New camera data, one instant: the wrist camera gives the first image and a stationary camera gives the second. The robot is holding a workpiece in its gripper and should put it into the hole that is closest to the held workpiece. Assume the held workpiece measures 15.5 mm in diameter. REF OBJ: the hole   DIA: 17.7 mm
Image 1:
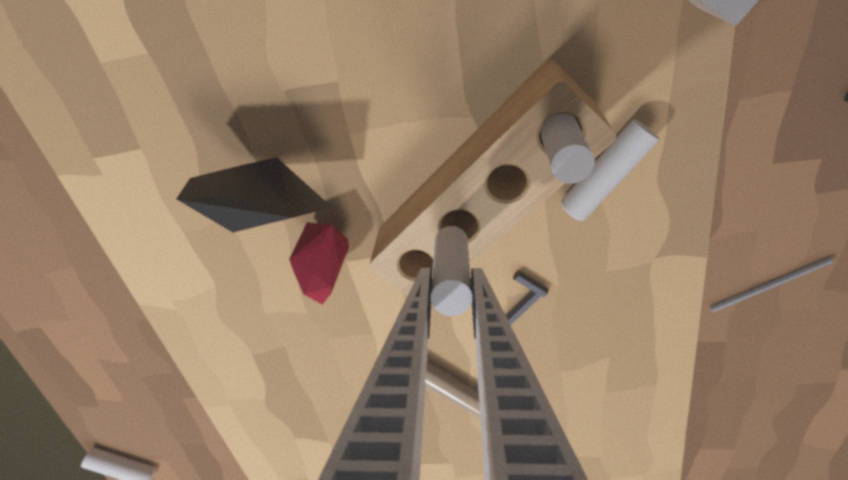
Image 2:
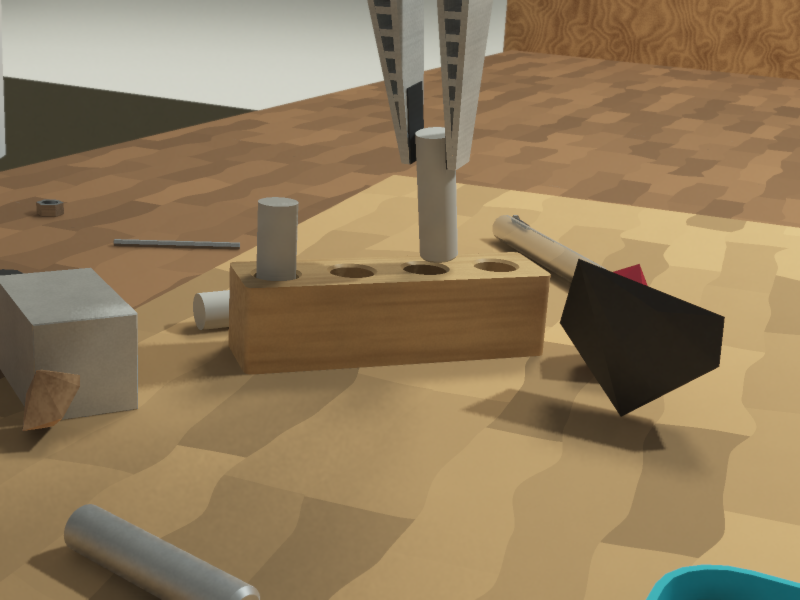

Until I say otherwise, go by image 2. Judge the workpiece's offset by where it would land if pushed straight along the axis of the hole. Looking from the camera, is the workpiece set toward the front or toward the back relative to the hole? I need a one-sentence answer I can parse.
It is set toward the back.
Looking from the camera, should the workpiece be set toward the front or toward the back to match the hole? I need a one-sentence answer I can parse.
It should be set toward the front.
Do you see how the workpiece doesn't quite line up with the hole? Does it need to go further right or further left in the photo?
It needs to go further left.
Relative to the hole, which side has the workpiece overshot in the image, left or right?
Right
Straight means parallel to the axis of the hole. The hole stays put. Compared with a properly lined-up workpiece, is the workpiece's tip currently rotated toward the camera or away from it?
The tip is rotated 7° away from the camera.
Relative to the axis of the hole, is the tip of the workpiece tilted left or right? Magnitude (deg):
right, 5°
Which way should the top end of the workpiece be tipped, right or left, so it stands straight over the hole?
It should be tipped right.
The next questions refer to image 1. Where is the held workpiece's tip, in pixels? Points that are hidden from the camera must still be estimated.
(451, 240)
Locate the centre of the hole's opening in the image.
(459, 227)
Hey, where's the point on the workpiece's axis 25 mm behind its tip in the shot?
(451, 265)
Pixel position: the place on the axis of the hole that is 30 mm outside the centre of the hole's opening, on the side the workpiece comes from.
(458, 264)
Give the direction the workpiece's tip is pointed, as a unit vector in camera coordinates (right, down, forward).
[0.05, -0.41, 0.91]
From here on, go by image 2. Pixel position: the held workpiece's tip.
(438, 256)
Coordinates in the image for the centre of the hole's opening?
(425, 267)
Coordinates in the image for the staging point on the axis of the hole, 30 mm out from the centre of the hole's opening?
(429, 195)
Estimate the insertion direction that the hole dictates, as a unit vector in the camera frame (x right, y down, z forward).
[-0.06, 0.95, 0.30]
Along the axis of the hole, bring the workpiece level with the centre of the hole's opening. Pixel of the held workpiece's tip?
(438, 266)
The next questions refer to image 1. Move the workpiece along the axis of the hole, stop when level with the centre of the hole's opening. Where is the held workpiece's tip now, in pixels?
(451, 235)
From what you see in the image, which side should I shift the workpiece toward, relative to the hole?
The right
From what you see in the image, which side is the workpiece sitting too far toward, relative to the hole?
The left
